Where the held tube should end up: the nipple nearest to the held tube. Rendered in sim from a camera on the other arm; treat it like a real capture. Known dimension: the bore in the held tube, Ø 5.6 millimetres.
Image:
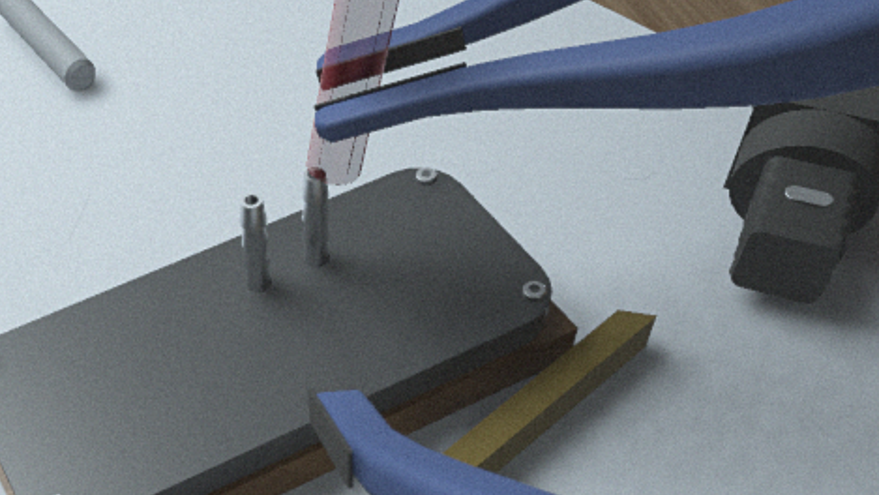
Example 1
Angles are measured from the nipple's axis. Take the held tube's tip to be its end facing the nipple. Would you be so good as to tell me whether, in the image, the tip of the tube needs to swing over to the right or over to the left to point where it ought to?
It needs to swing 10° over to the right.

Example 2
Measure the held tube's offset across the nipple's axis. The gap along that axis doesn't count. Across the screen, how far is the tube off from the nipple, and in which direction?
3.4 mm to the right

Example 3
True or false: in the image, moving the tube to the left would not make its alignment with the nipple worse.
True

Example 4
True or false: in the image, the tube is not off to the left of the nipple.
True

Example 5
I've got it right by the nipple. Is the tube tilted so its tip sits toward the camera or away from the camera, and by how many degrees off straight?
Tip toward the camera, 4°
